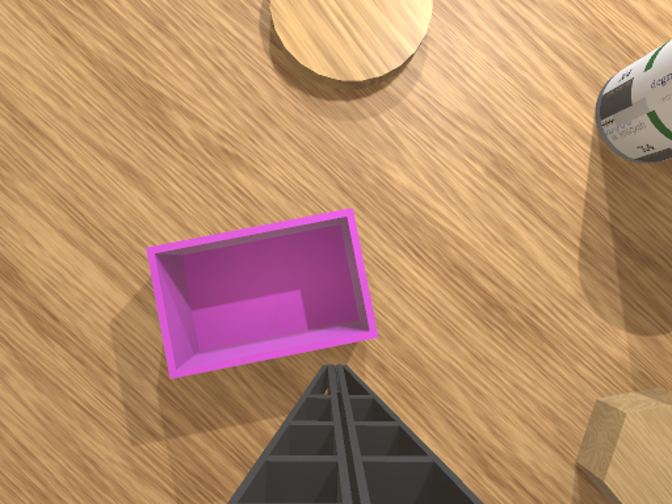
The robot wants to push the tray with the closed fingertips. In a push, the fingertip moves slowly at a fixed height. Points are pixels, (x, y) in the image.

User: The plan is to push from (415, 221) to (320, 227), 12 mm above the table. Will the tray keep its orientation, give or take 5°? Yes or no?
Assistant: No
